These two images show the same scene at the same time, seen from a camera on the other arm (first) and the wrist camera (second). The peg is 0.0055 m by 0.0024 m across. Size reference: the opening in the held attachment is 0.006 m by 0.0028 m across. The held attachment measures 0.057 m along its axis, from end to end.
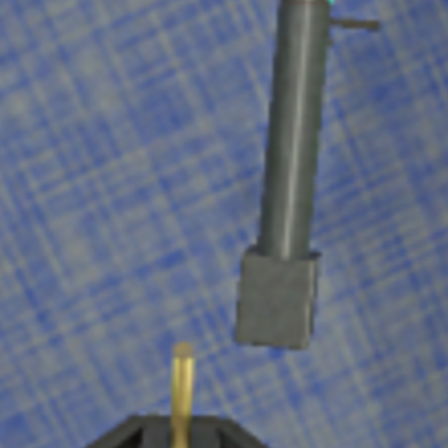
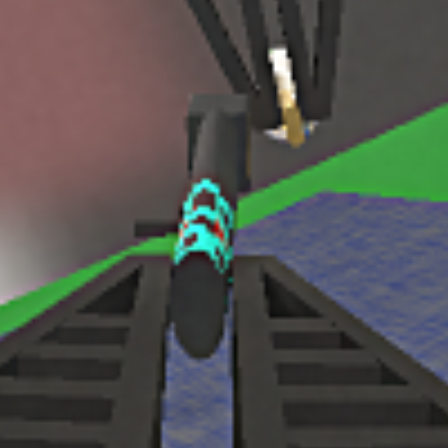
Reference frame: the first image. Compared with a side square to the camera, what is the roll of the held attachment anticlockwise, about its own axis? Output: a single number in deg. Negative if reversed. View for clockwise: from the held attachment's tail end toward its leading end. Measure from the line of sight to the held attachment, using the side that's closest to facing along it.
-4
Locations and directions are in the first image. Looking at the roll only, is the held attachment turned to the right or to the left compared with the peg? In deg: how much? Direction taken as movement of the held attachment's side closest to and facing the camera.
9° left
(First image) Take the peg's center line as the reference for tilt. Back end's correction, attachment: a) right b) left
b
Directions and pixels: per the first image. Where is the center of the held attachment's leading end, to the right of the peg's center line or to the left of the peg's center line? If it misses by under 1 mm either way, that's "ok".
right
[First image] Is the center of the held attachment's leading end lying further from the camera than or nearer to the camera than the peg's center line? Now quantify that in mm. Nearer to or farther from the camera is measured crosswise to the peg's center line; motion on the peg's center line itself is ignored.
1 mm nearer
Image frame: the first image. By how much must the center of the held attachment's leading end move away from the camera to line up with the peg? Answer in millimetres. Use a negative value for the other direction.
+1
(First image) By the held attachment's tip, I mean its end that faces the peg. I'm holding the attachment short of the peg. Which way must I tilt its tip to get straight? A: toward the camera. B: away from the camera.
B
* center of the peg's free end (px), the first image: (183, 351)
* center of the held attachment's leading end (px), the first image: (274, 339)
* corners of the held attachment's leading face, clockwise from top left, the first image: (243, 327), (312, 335), (307, 351), (232, 343)
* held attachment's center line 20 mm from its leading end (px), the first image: (291, 160)
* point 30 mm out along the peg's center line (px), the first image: (190, 87)
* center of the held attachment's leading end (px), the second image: (221, 131)
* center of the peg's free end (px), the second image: (294, 126)
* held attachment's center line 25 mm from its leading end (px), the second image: (213, 194)
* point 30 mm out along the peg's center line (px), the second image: (304, 158)
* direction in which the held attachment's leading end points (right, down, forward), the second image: [0.10, -0.21, 0.97]
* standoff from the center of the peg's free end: 2 mm
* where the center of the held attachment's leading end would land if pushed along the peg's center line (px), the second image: (221, 129)
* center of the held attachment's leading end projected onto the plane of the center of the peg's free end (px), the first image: (273, 358)
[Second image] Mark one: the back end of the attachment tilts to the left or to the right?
left
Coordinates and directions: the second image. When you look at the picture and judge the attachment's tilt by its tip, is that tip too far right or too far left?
The tip is too far right.
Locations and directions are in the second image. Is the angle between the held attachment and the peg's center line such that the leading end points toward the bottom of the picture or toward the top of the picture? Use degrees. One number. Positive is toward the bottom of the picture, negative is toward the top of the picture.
-10
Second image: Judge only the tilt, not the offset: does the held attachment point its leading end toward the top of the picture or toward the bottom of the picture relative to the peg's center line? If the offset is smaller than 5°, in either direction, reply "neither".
up
